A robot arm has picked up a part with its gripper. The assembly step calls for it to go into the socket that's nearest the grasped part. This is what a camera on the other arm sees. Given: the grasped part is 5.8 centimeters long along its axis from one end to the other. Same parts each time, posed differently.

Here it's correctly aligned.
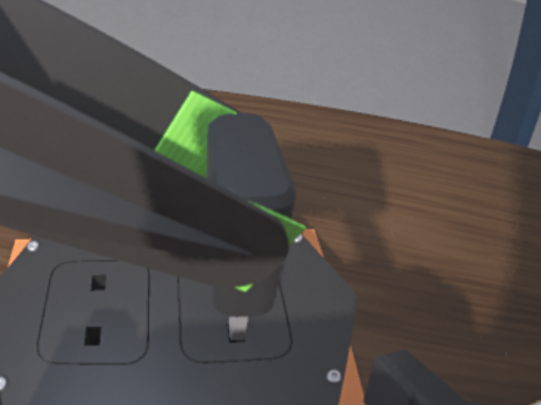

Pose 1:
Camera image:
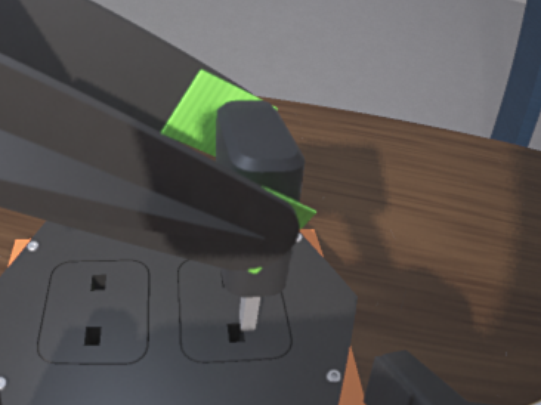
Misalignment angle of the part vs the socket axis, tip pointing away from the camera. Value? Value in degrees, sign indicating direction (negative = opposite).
-7
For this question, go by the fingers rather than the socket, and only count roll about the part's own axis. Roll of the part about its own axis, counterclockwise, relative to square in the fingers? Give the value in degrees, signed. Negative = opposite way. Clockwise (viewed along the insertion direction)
0
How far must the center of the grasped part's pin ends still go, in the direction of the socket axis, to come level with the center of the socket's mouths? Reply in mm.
3.0 mm

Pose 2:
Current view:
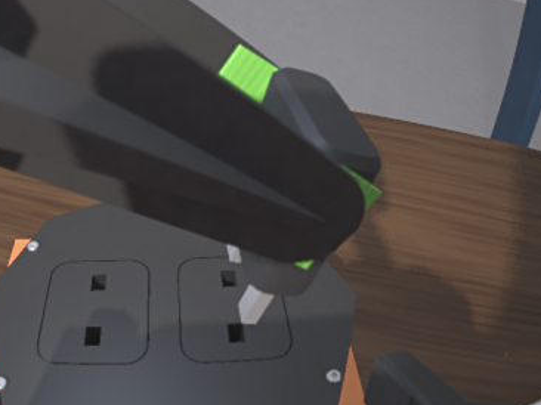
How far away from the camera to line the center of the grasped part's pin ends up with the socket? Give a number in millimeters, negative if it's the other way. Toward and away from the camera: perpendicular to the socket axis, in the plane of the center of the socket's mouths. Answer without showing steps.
6.1
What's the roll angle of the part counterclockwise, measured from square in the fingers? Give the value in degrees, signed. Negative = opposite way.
0
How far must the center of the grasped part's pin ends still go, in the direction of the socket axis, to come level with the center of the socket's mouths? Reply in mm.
17.5 mm

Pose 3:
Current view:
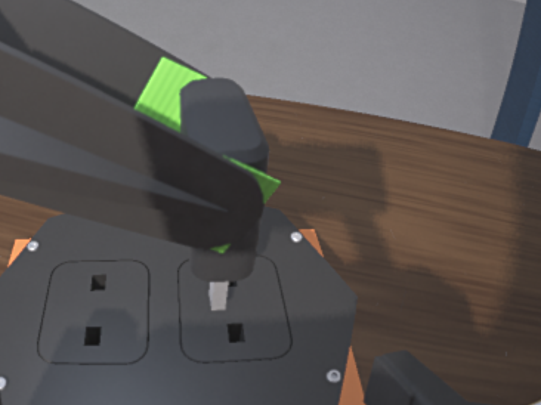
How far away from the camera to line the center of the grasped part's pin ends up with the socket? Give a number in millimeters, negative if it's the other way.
-4.5
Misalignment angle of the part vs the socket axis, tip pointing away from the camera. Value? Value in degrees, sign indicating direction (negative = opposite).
0
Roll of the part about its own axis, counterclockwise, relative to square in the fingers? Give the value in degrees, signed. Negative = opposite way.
0
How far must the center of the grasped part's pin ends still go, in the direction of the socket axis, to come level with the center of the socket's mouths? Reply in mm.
8.1 mm

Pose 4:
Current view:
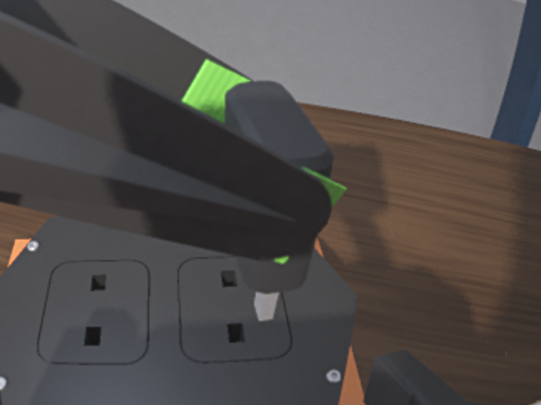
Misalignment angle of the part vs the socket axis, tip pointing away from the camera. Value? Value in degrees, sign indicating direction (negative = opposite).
0
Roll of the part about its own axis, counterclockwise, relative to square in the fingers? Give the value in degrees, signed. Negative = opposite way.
0
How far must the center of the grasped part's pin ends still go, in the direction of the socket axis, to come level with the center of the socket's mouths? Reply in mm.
9.8 mm

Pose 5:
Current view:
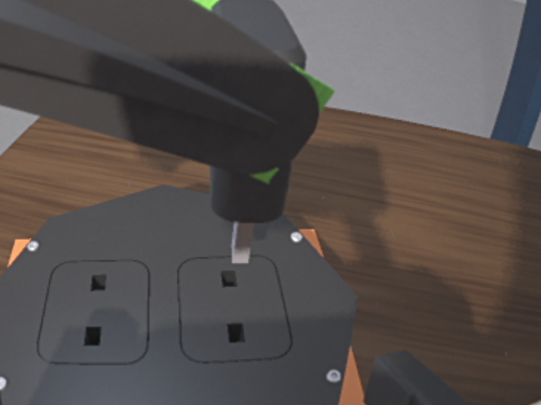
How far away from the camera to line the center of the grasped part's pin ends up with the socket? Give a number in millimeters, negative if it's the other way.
-1.7
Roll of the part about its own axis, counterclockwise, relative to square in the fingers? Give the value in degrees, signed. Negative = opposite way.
-11
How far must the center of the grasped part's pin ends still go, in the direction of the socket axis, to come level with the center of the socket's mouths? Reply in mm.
32.0 mm

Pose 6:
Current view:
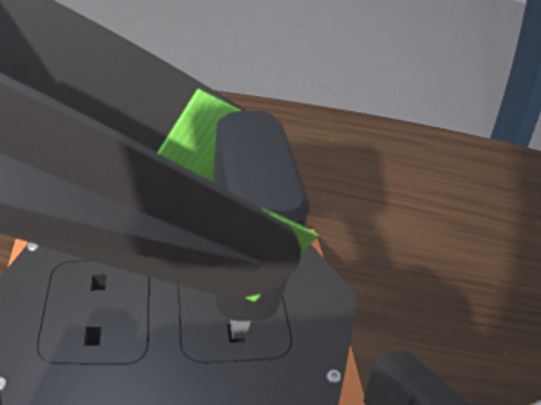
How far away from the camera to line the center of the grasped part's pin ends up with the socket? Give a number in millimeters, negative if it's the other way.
0.1
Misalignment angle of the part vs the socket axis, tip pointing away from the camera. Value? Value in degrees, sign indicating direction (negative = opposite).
5
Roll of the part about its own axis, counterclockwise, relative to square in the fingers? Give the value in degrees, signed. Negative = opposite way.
0
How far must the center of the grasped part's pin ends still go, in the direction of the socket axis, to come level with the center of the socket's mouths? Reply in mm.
2.6 mm

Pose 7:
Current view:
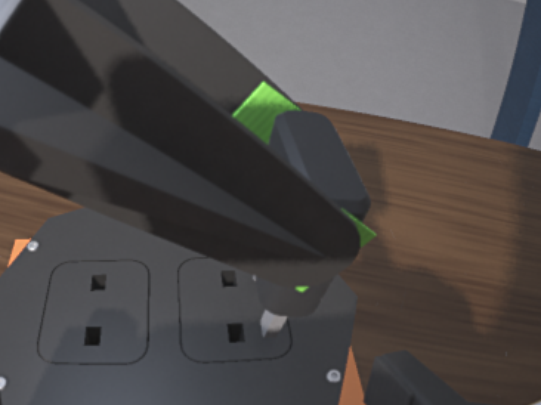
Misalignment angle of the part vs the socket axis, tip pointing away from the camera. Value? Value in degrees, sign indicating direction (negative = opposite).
0
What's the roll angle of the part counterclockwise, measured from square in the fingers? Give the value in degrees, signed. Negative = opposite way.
0
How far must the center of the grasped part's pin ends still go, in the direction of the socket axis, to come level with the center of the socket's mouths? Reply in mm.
2.2 mm
